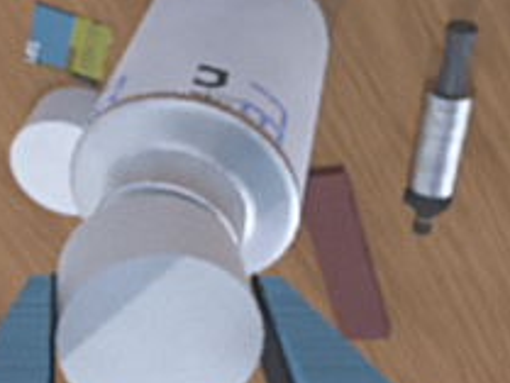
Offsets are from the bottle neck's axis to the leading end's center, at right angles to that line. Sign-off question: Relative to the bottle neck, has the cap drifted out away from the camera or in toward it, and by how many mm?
In toward the camera, 3 mm
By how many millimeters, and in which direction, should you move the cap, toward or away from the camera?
3 mm away from the camera
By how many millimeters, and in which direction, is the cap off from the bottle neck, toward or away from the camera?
3 mm toward the camera
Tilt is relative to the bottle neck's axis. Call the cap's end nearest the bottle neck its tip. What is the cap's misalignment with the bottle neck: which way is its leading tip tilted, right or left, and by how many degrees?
Left, 16 degrees
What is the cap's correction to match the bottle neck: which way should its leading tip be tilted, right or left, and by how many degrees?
Right, 16 degrees
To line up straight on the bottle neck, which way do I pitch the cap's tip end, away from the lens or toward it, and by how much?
Toward the lens, 15°
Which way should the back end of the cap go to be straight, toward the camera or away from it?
Away from the camera, by 15°.
